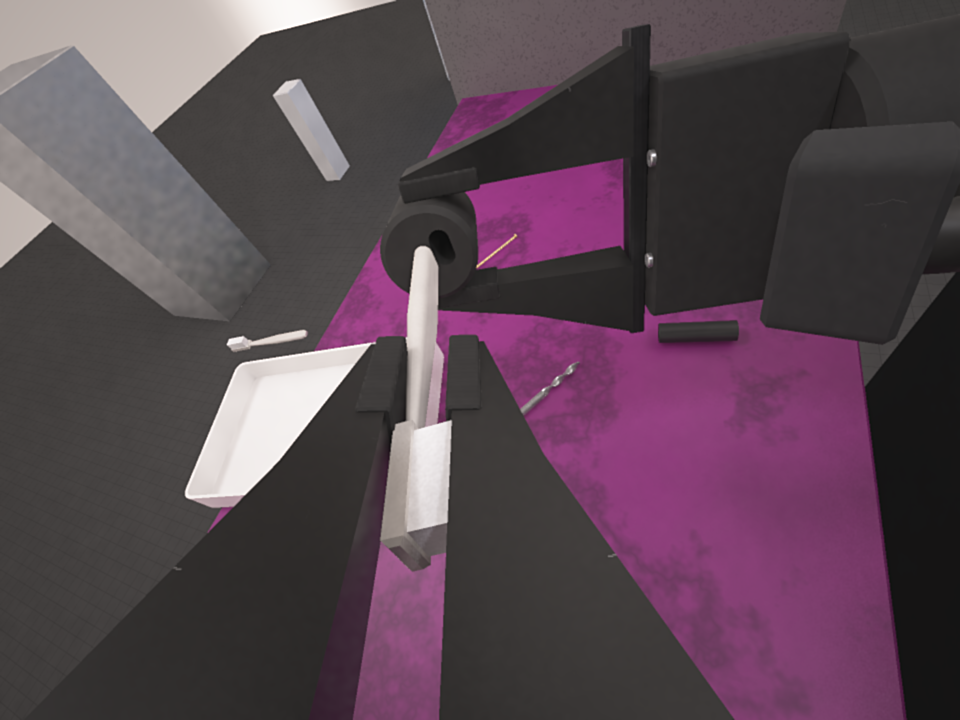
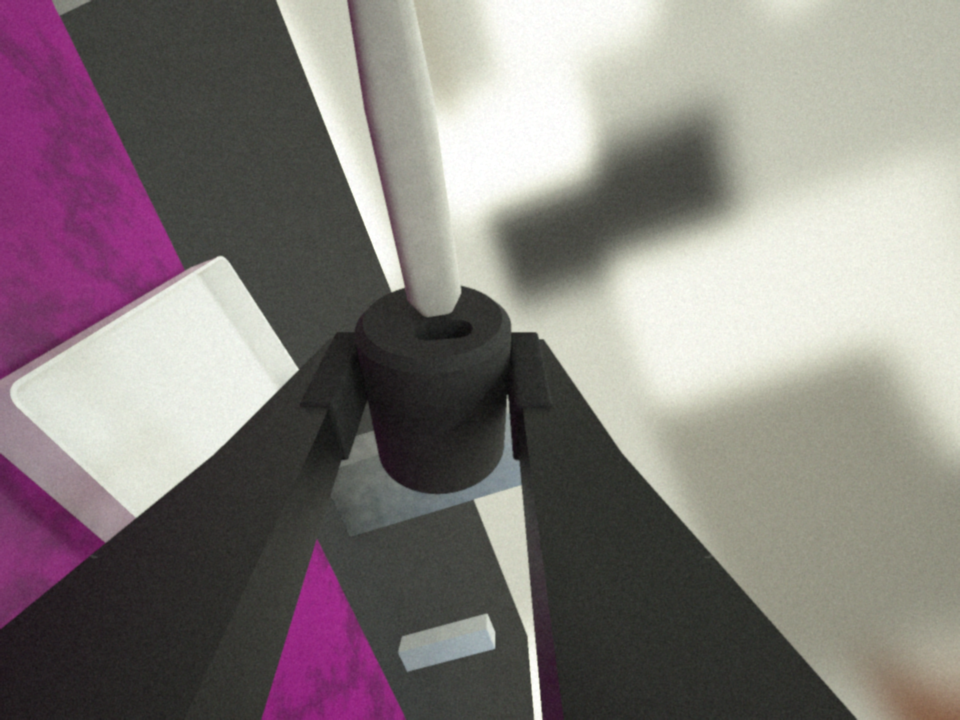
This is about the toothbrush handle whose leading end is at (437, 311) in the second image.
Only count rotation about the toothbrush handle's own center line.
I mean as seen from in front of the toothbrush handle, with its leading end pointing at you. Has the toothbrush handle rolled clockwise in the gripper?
yes
